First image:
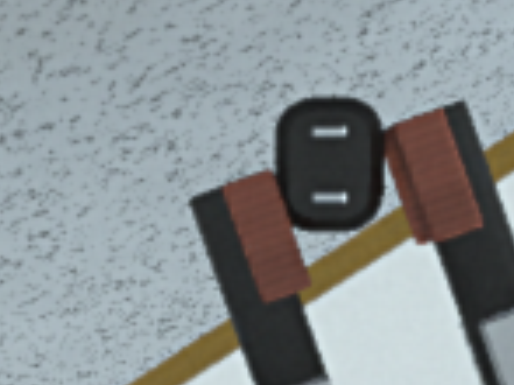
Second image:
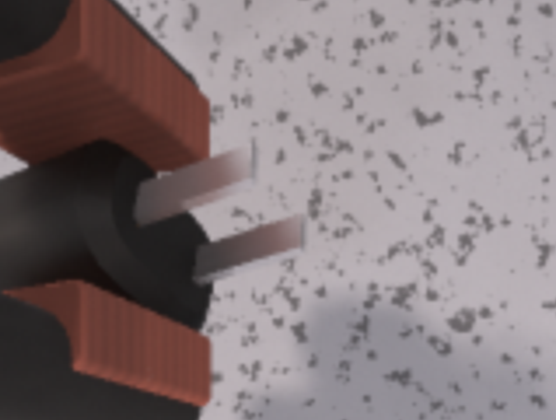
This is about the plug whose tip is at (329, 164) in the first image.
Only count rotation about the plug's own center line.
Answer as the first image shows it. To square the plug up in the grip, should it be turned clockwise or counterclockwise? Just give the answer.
counterclockwise

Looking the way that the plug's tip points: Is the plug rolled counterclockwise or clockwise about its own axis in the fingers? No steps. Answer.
counterclockwise

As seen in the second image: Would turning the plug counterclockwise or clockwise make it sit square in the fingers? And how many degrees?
19° counterclockwise
